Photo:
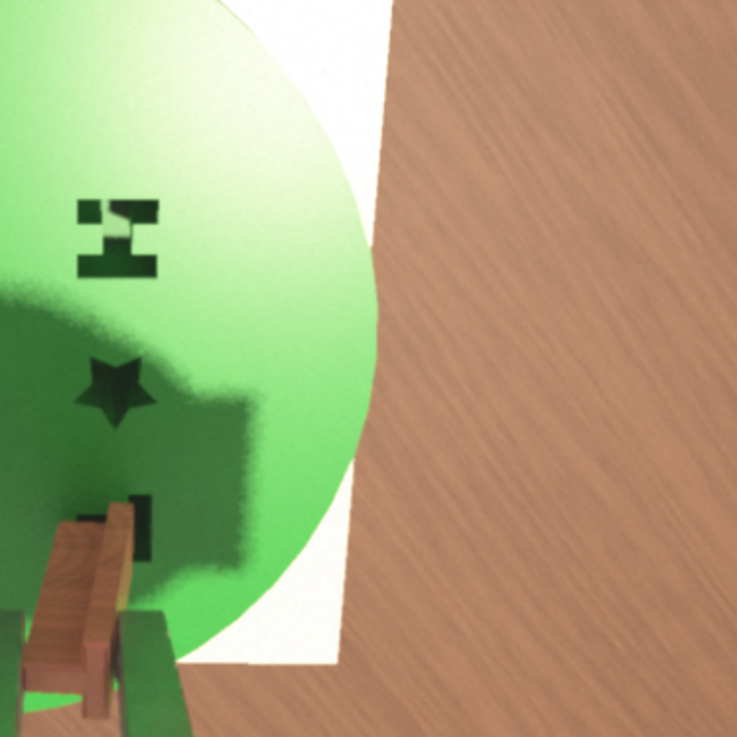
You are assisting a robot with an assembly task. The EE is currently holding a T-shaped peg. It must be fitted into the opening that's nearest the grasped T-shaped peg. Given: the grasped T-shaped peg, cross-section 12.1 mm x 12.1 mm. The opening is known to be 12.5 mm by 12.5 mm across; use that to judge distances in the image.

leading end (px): [96, 533]
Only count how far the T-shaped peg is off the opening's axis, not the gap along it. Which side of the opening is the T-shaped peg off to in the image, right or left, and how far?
Left, 2.9 mm
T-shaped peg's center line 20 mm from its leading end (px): [84, 589]
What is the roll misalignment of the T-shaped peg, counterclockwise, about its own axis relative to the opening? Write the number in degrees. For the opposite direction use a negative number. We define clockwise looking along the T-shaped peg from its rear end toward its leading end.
0.0
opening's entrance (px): [113, 528]
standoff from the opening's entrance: 2.4 mm
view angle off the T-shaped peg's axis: 25.8°
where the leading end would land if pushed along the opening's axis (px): [96, 527]
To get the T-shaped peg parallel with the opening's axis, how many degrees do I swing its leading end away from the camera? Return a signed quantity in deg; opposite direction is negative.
-1.2
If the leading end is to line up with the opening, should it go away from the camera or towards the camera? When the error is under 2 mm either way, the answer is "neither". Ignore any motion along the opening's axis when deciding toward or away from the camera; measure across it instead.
neither
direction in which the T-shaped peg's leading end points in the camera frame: [0.11, -0.37, 0.92]
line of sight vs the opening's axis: 26.2°
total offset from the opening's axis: 2.9 mm
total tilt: 5.6°
